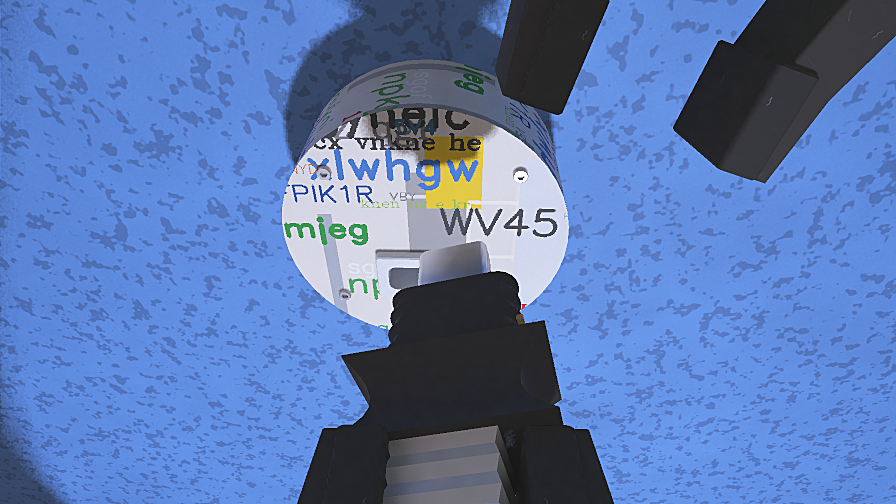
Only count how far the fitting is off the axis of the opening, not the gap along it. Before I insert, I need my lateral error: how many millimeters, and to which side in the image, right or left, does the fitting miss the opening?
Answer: 10 mm, right

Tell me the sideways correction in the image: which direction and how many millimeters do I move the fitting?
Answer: Left, 10 mm

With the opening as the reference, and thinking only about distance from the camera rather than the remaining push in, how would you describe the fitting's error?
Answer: Closer to the camera than the target

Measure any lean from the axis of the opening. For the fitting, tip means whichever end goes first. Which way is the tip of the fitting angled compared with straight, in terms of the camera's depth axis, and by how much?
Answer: Away from the camera, 2°

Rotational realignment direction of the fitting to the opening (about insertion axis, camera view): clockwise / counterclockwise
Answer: clockwise

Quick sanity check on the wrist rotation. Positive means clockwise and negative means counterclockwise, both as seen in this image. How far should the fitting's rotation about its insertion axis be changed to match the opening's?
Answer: 14°
